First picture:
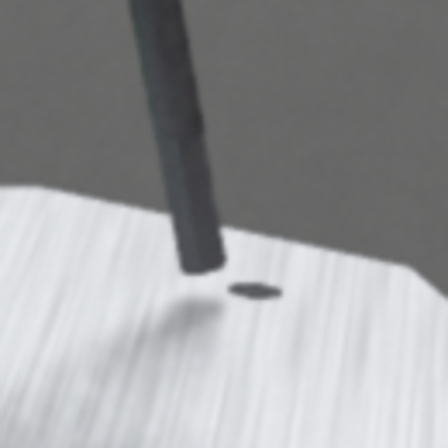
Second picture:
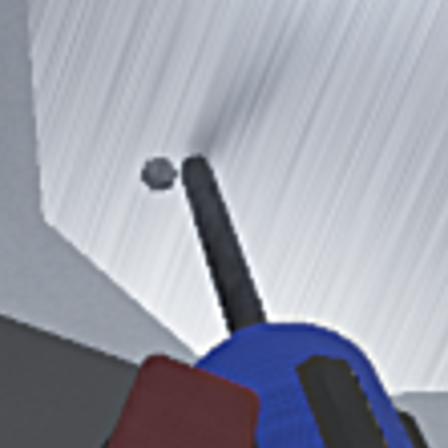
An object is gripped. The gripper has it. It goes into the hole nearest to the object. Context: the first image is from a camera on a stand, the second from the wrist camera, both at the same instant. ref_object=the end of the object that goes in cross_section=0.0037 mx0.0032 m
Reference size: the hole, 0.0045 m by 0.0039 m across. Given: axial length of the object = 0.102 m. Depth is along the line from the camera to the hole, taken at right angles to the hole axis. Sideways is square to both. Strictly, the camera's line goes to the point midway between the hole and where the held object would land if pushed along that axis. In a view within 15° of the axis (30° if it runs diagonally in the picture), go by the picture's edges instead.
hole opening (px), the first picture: [255, 290]
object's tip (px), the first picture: [204, 269]
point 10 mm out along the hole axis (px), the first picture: [266, 157]
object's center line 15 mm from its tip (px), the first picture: [167, 66]
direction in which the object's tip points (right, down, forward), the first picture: [0.17, 0.94, 0.28]
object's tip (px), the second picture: [194, 168]
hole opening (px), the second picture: [159, 174]
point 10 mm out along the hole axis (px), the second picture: [144, 197]
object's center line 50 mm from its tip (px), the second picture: [268, 386]
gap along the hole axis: 2.1 mm
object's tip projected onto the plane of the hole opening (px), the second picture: [197, 163]
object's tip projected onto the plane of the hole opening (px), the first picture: [202, 297]
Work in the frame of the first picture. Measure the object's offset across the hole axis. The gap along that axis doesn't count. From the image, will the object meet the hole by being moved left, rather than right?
No
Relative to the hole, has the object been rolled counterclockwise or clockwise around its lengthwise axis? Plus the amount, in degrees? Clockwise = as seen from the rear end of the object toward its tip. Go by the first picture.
Unclear from this view: somewhere between 16° clockwise and 14° counterclockwise. A closer look or another angle would help.
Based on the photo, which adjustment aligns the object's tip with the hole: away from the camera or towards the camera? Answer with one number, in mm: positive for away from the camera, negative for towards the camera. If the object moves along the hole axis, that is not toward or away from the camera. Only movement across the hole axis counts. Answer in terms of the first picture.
+2.6
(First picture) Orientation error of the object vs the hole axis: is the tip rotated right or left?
right
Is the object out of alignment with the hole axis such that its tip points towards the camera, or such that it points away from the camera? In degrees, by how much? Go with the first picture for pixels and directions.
towards, 2°
